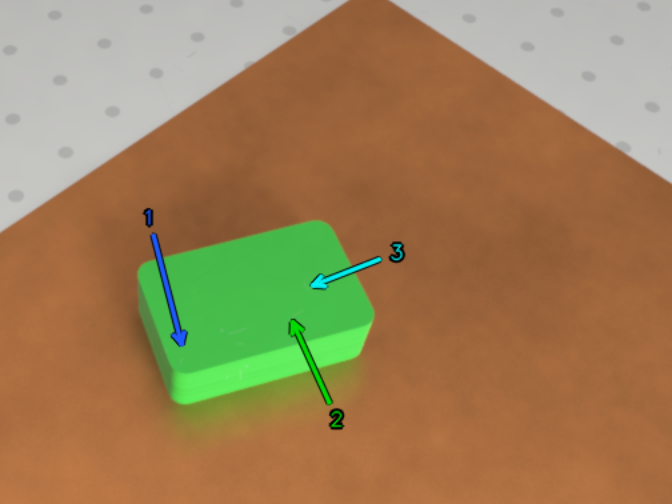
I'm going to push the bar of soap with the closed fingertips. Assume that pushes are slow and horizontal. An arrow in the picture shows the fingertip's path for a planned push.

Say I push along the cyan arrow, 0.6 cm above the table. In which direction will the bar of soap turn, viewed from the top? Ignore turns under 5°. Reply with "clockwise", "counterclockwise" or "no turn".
no turn
